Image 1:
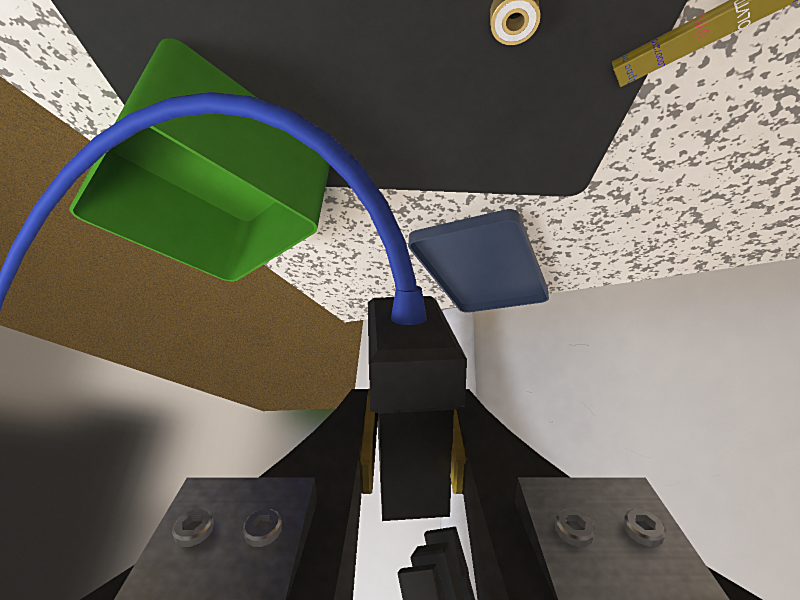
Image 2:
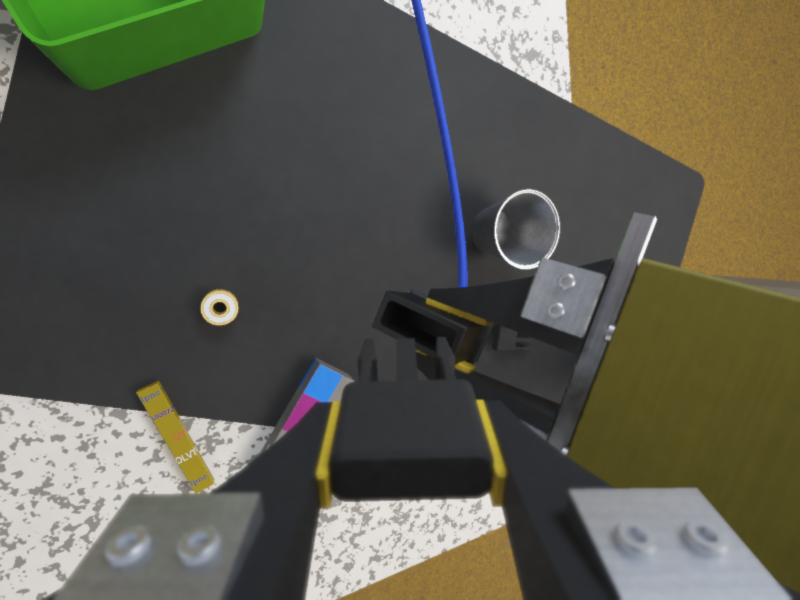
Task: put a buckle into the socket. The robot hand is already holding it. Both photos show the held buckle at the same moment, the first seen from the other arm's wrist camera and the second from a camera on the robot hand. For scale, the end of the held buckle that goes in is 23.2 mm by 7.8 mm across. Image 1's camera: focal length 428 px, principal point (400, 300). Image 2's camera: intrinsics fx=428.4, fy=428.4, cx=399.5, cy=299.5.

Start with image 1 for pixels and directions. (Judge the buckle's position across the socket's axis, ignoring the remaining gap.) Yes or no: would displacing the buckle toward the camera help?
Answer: No
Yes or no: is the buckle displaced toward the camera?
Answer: Yes
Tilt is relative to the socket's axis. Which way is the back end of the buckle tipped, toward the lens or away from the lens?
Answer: Toward the lens
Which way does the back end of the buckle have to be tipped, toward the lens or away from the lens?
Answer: Away from the lens
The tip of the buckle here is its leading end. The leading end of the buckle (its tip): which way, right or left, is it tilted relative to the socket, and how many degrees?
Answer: Left, 16°
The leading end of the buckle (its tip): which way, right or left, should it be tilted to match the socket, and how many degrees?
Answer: Right, 16°
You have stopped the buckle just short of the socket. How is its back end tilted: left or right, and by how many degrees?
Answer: Right, 16°
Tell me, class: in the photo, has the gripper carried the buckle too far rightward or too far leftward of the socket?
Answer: It has carried it too far rightward.
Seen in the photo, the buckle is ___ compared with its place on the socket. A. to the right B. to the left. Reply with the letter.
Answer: A
